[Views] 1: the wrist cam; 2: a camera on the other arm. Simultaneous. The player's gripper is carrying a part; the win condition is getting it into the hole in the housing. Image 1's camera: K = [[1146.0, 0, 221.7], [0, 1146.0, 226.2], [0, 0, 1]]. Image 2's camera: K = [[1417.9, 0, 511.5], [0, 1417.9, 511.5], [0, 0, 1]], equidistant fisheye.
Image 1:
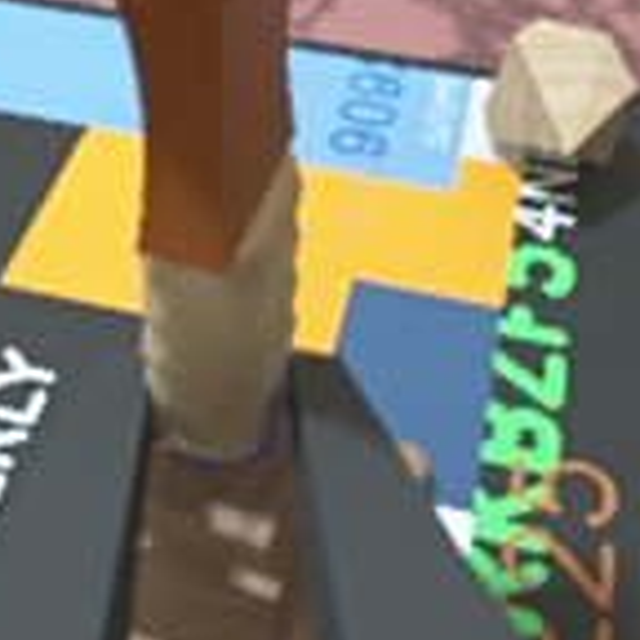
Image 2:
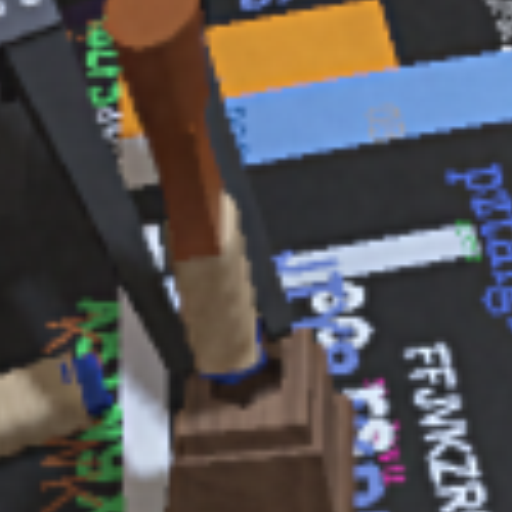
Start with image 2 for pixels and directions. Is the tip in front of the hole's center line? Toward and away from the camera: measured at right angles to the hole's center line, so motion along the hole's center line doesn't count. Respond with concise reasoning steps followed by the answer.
Image 2: tip at (231, 359), hole at (246, 378)
Image 1: tip at (225, 417), hole at (212, 415)
Let g be the gap along the axis, d the offset away from image 2's camera, and s the offset to the right in image 2
s ≈ -2.1 mm
In image 2 it looks 4.5 mm out along the axis: 0.73 g + 0.69 d = 4.5
In image 1 it looks -0.3 mm out along the axis: 0.6 g - 0.79 d + 0.15 s = -0.3
Solving: g = 3.6 mm, d = 2.7 mm
Answer: No
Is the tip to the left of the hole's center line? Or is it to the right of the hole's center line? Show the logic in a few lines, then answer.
Tip at (231, 359), hole at (246, 378)
Gap along the axis ≈ 3.7 mm
Pushed straight in, it lands at (234, 372)
Its miss has a component of 10.1 px to the left
Scale that way ≈ 4.77 px/mm
Offset = 10.1 / 4.77 = 2.1 mm
Answer: Left
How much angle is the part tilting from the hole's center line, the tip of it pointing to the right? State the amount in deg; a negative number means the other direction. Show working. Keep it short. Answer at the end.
Tip at (231, 359)
50 mm back along its center line: (187, 166)
If it were straight, that would be at (183, 167)
The difference has a component of 3.8 px to the right
At about 5.42 px/mm, that's 3.8 / 5.42 = 0.7 mm
Its back end leans asin(0.7 / 50) = 1° that way, so its tip points to the left
Answer: -1
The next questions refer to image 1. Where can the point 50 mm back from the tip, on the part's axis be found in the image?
(218, 80)
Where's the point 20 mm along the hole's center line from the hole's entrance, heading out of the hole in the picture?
(211, 307)
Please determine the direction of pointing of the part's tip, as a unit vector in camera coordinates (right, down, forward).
[0.01, 0.72, 0.69]
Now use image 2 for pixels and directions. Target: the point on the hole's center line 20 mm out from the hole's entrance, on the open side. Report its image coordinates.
(229, 307)
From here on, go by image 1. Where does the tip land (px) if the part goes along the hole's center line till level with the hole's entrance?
(225, 435)
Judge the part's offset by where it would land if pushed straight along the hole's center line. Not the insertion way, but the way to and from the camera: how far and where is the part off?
3.1 mm too close to the camera
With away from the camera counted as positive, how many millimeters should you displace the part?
3.1 mm
